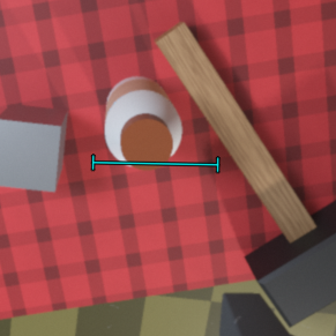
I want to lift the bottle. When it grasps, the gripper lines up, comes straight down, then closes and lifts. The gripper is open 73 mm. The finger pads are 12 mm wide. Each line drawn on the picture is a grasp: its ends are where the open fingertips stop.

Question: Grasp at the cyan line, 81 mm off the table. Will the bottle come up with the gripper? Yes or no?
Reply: No
